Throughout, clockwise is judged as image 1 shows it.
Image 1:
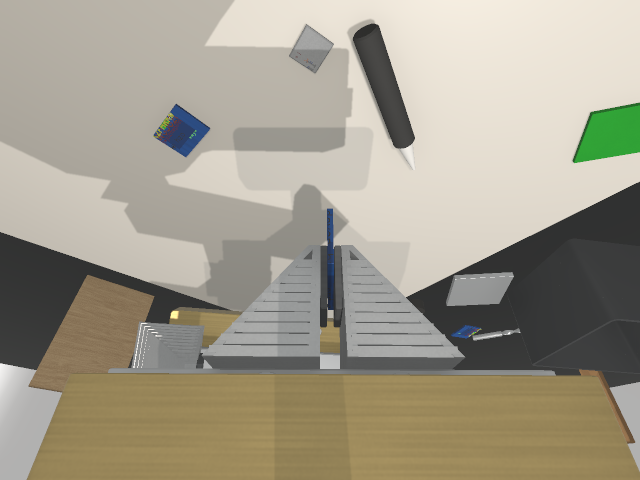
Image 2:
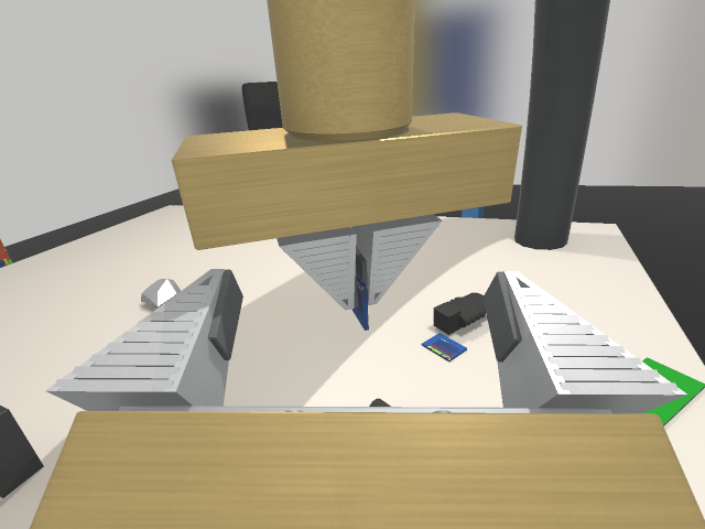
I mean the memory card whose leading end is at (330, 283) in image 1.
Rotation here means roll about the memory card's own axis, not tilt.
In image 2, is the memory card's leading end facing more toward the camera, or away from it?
Toward
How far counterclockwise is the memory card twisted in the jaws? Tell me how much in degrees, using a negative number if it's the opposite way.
0
